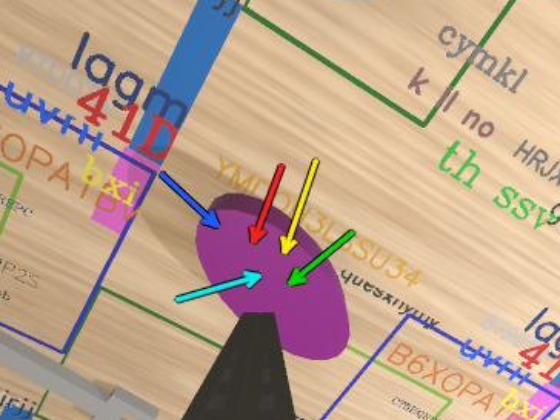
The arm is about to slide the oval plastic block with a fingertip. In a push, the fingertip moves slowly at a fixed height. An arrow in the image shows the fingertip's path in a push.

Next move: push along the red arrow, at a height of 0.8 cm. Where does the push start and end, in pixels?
From (281, 166) to (253, 241)

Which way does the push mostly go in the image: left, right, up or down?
down

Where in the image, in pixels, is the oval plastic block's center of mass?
(277, 277)

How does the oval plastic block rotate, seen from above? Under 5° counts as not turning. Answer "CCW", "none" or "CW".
CCW
